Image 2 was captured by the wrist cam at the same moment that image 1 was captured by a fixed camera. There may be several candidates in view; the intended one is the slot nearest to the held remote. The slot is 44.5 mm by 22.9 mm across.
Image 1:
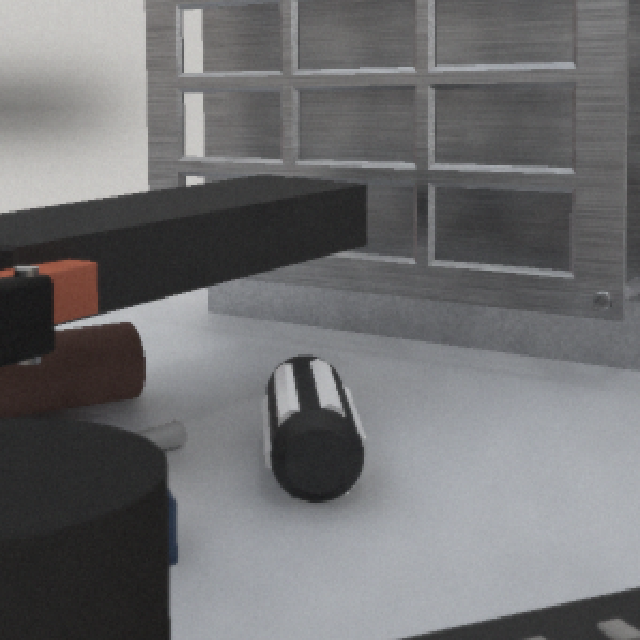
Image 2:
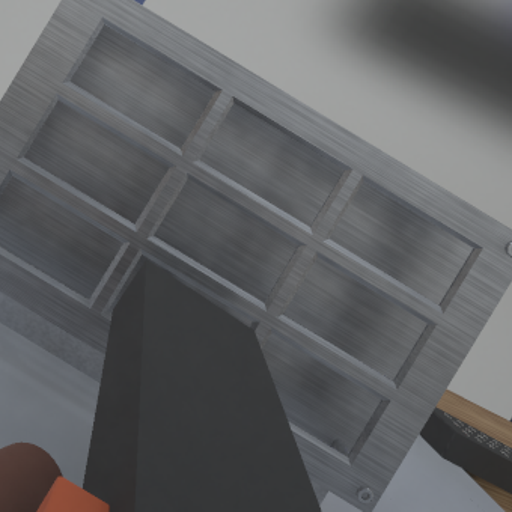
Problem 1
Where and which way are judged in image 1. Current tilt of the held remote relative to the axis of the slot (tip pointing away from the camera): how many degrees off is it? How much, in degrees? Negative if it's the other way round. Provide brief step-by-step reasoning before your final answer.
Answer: If it were straight, the held remote would be seen about 35° from end-on
It's seen about 35° from end-on
Its rear end leans 35 - 35 = 0°
=> 0
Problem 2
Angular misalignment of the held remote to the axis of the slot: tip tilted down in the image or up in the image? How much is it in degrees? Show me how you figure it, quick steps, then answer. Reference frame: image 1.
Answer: Tip at (314, 208)
50 mm back along its center line: (213, 228)
If it were straight, that would be at (214, 223)
The difference has a component of 4.5 px down in the image
At about 3.55 px/mm, that's 4.5 / 3.55 = 1.3 mm
Its rear end leans asin(1.3 / 50) = 1° that way, so its tip points up in the image
=> 1 degree up
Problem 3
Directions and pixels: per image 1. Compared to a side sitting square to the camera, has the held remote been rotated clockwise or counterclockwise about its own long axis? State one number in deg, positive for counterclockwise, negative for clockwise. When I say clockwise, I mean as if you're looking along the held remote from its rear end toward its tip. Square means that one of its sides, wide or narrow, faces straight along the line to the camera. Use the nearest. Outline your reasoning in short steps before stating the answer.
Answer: Across its tip, its midline runs from (314, 235) to (314, 182)
Square to the camera, that would run from (319, 234) to (309, 182)
So it's rolled about 14° clockwise
=> -14
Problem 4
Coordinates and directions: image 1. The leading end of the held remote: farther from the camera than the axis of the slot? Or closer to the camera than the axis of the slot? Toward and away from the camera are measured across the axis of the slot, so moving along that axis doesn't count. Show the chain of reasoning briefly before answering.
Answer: Image 1: tip at (314, 208), slot at (352, 218)
Image 2: tip at (183, 318), slot at (180, 317)
Let g be the gap along the axis, d the offset away from image 1's camera, and s the offset downward in image 1
s ≈ -5.2 mm
In image 1 it looks 11.4 mm out along the axis: 0.54 g + 0.84 d + 0.01 s = 11.4
In image 2 it looks 0.4 mm out along the axis: 0.31 g - 0.48 d + 0.82 s = 0.4
Solving: g = 18.1 mm, d = 2.0 mm
=> Farther
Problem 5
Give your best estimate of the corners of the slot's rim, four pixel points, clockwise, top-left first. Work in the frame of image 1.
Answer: (297, 181), (412, 186), (412, 258), (297, 248)
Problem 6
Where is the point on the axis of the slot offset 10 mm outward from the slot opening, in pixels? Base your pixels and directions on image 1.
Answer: (336, 221)
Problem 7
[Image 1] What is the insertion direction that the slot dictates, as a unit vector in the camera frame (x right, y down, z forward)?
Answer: [0.60, -0.07, 0.80]
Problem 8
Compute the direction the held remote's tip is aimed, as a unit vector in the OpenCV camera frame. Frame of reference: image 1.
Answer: [0.61, -0.09, 0.79]
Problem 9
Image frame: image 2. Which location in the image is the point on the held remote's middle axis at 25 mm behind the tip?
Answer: (186, 348)
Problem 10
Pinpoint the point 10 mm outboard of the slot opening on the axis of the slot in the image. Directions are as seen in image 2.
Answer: (182, 327)
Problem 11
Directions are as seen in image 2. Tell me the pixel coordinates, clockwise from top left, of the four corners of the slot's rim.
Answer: (142, 255), (253, 322), (218, 380), (107, 312)
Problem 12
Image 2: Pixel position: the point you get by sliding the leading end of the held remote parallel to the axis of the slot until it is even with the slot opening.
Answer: (180, 301)
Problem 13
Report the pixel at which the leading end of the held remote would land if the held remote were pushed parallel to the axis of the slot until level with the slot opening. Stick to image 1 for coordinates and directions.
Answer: (345, 203)
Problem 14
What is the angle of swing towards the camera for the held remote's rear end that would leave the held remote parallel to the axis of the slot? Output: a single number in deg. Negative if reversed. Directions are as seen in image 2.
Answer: 1
